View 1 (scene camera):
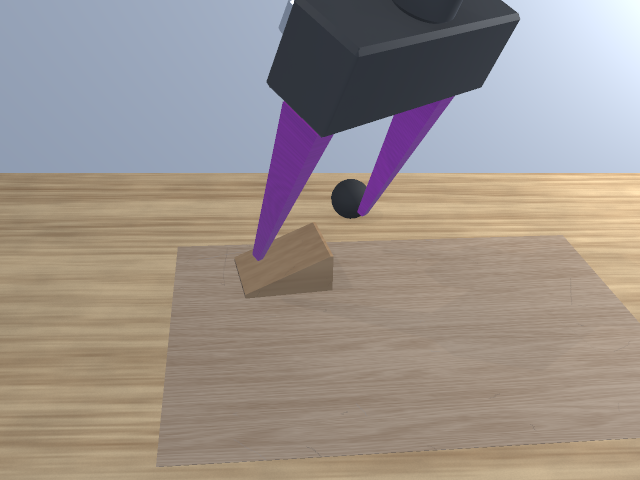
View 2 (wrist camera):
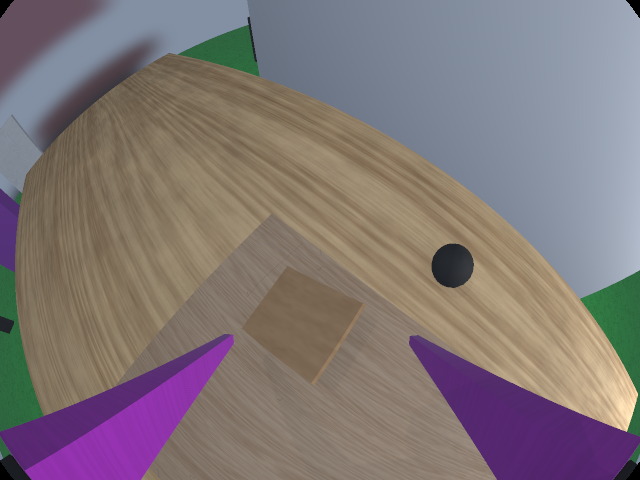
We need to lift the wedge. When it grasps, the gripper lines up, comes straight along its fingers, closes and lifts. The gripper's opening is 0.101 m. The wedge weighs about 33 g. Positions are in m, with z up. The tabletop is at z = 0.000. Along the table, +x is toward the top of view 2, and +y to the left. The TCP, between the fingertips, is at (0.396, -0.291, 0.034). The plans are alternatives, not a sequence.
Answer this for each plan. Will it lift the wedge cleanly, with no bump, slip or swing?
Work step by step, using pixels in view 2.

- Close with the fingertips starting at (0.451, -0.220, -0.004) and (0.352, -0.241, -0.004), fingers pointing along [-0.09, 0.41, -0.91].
Open fingertips: (232, 270) and (250, 400)
Their height above the table: -0.004 m
Way in: a finger hits the table at (235, 263).
Answer: No.

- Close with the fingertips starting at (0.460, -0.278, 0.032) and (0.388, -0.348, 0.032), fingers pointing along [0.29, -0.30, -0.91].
Open fingertips: (300, 239) and (419, 351)
Their height above the table: 0.032 m
Way in: clear.
Between the pads: nothing. They close 0.004 m short of it.
Answer: No.
